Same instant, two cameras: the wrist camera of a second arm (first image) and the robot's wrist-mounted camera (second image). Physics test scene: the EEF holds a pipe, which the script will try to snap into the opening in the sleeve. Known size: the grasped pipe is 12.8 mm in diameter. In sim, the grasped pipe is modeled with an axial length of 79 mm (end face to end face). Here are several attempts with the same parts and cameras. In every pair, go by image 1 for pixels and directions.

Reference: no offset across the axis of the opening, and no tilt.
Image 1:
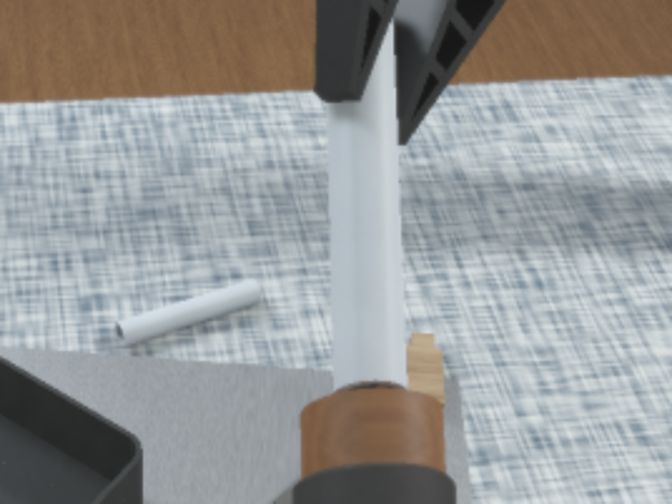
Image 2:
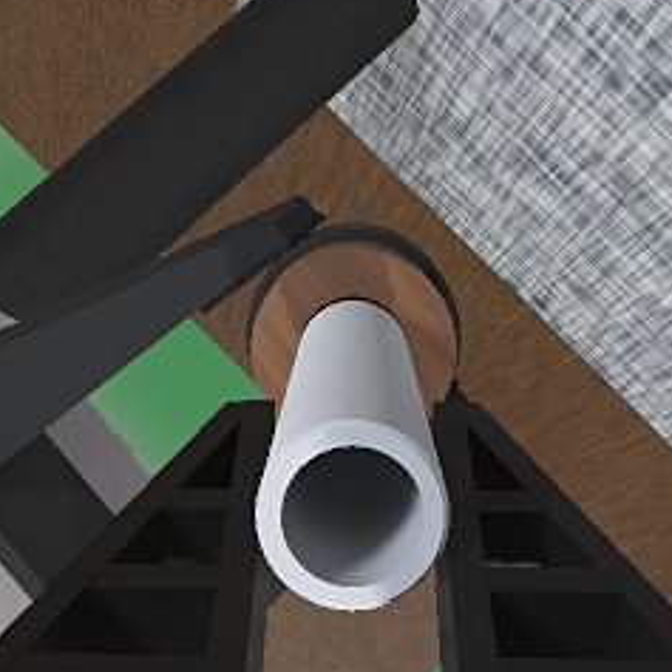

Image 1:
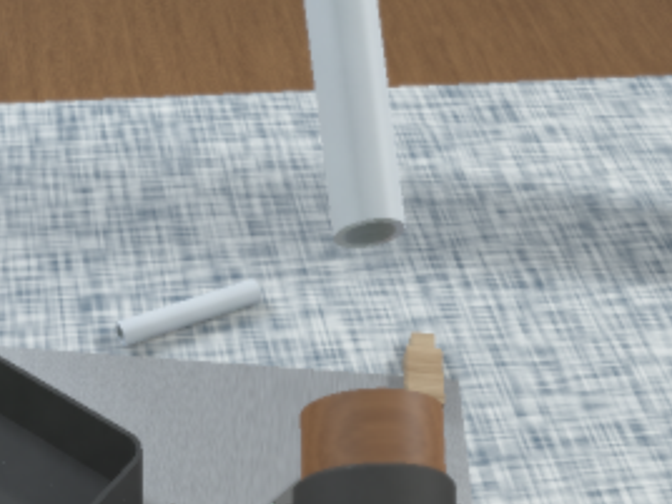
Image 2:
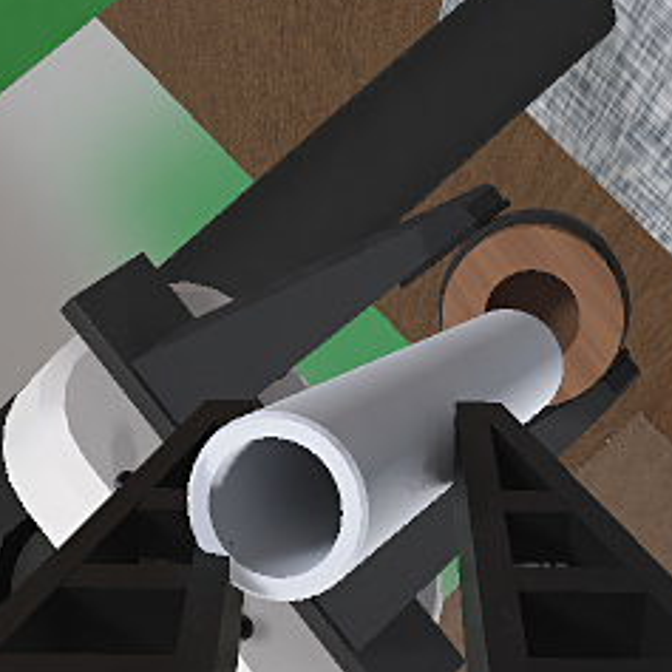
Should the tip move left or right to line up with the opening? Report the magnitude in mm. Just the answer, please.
left, 1 mm

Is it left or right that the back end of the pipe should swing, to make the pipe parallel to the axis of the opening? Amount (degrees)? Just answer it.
right, 5°

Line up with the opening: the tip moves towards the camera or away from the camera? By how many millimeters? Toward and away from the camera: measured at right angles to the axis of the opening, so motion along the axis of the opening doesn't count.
away, 3 mm

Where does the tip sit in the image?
(369, 233)

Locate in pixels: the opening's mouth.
(370, 413)

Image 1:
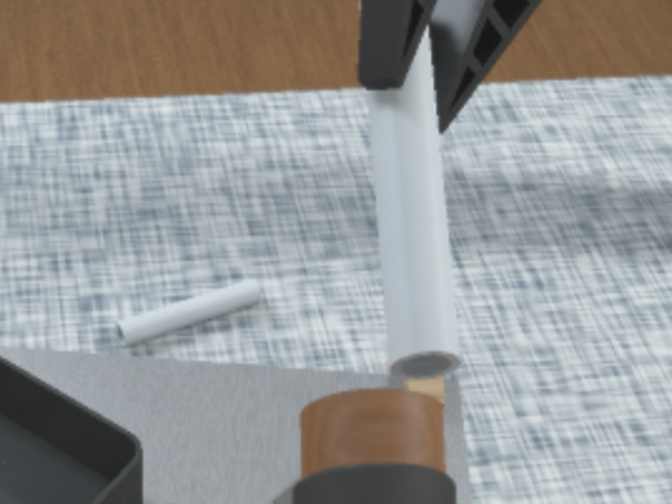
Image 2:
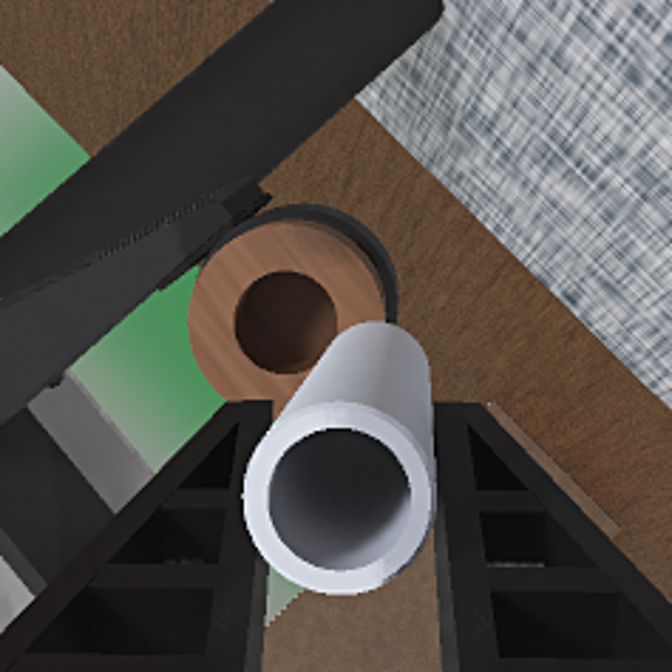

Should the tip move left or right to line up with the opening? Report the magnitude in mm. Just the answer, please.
left, 10 mm

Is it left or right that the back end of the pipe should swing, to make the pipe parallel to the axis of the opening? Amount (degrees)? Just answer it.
right, 2°

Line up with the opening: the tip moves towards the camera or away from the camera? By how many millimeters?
towards, 8 mm

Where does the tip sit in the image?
(425, 366)

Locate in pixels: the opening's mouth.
(370, 413)

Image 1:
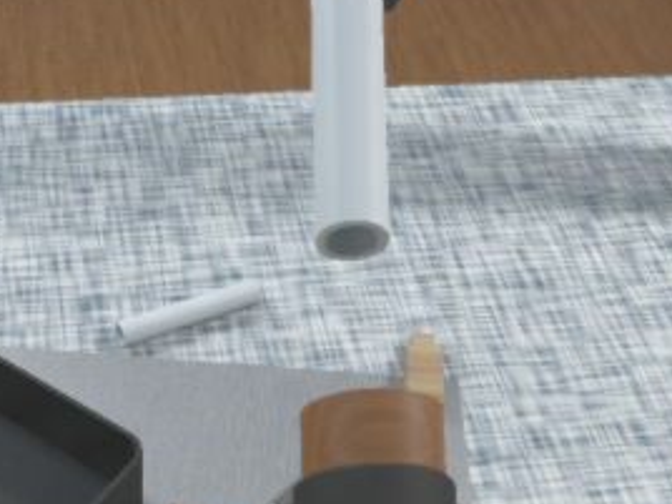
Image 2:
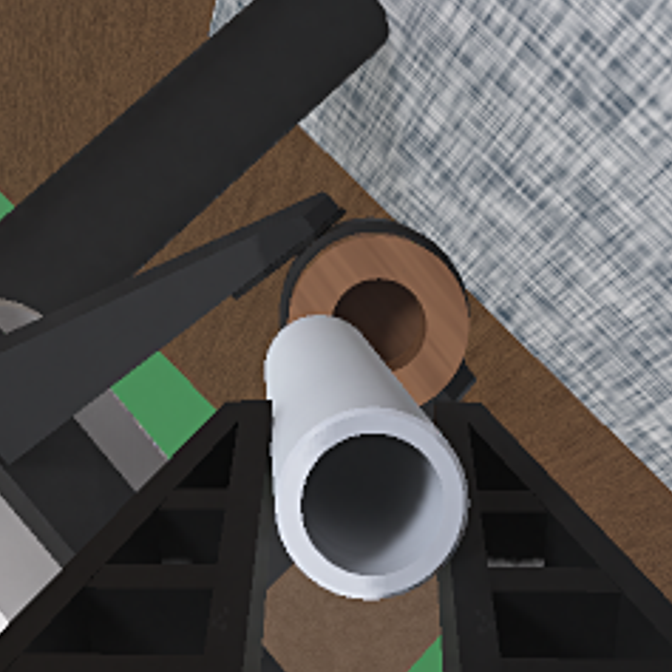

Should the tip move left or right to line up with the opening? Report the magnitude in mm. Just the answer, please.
right, 2 mm

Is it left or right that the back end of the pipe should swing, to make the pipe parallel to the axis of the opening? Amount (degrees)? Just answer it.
0°

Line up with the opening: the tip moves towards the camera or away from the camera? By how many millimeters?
away, 8 mm

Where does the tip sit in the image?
(352, 241)

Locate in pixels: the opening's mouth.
(370, 413)
